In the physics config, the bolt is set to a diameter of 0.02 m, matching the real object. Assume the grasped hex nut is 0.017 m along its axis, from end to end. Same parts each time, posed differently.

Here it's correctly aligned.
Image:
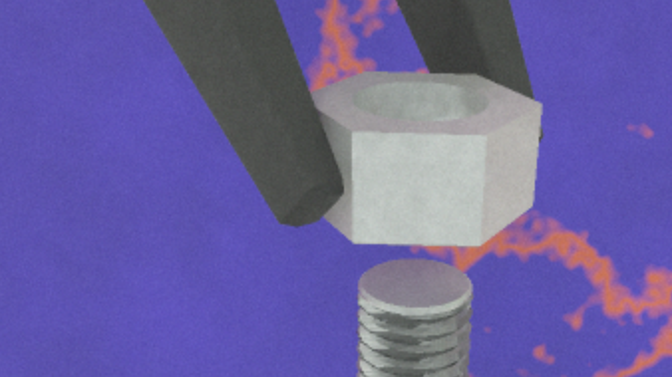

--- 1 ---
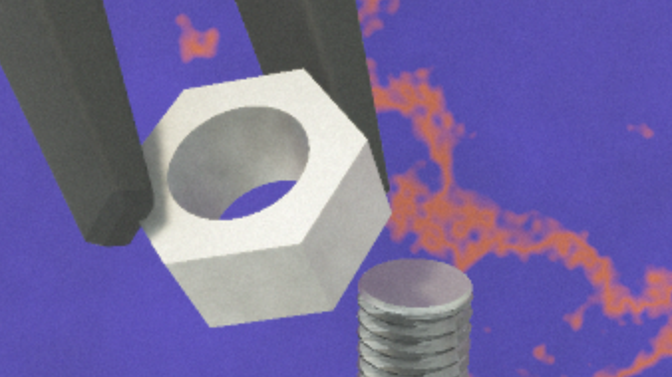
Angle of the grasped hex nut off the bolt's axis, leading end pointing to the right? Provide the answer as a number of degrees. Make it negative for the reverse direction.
13.6

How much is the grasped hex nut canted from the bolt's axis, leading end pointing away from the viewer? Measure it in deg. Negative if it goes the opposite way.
28.7

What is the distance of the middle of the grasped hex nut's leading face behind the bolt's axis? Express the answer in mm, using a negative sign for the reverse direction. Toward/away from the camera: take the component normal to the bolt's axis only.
-5.7

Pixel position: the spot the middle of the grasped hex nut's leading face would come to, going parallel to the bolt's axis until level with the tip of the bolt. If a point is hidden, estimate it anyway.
(278, 298)

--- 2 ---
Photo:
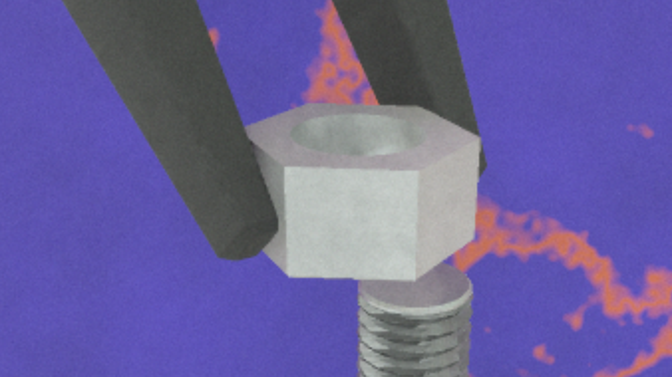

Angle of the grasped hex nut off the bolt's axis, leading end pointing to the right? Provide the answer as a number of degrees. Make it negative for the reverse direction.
-0.3

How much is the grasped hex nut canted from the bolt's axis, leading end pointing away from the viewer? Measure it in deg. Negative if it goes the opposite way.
-0.8

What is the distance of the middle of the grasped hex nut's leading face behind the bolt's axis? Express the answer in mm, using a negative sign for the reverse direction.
-2.3

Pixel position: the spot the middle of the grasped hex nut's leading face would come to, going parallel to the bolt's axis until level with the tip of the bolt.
(358, 287)

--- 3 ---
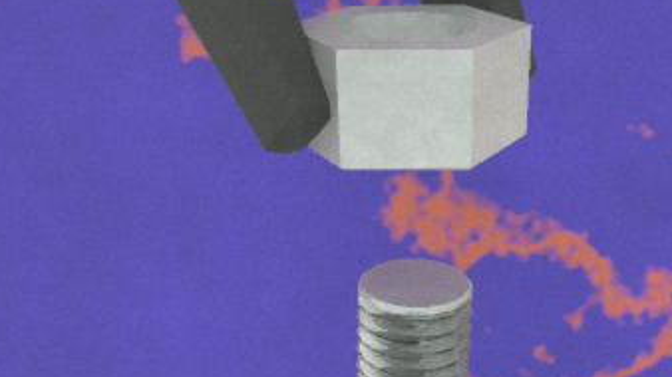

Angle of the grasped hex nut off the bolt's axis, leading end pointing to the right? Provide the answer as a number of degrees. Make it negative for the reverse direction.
1.9

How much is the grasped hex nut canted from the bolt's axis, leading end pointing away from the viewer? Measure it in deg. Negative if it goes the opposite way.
-0.8

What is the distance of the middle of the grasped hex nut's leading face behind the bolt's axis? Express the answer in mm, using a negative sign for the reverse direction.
2.3

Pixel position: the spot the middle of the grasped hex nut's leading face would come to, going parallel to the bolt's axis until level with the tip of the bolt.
(405, 275)
